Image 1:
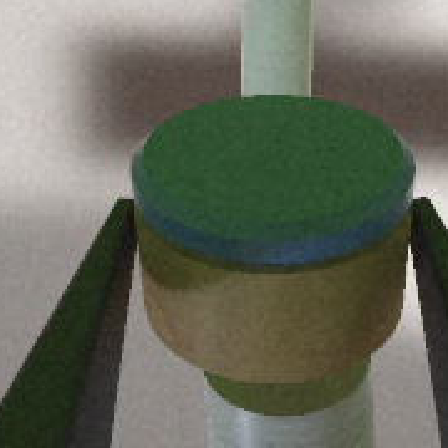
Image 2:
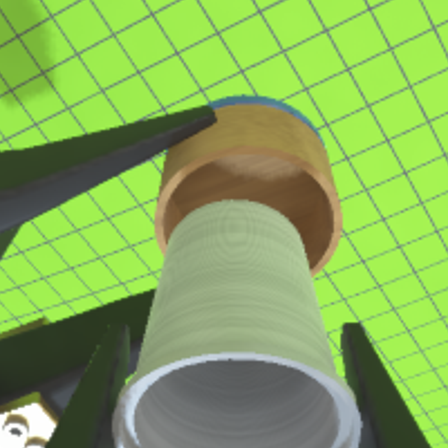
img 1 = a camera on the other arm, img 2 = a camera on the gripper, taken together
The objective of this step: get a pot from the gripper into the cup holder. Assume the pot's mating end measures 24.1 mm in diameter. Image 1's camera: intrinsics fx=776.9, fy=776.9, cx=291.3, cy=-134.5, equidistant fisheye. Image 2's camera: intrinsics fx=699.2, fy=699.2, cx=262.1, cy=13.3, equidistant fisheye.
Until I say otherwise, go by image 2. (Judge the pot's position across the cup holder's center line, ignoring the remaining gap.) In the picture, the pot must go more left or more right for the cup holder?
More right
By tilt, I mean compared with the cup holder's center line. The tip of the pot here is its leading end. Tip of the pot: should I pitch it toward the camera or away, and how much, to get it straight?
Toward, 3°
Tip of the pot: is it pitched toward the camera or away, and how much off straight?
Away, 3°
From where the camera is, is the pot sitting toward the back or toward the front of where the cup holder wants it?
front
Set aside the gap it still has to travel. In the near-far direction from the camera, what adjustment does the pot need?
Move it farther from the camera.
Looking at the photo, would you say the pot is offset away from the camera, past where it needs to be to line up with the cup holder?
No
